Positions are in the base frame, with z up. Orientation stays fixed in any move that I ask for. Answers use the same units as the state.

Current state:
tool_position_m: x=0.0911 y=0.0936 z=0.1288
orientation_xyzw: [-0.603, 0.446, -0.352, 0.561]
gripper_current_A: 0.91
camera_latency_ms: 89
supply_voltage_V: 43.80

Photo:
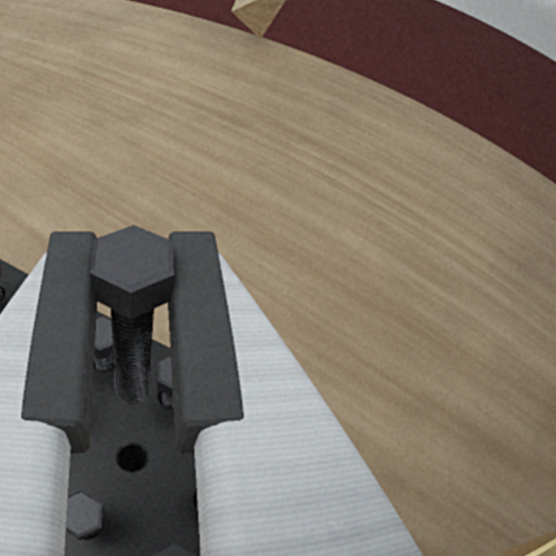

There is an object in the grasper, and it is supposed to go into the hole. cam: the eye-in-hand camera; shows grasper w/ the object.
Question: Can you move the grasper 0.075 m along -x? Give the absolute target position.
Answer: x=0.0161 y=0.0936 z=0.1288
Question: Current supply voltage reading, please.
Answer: 43.80 V
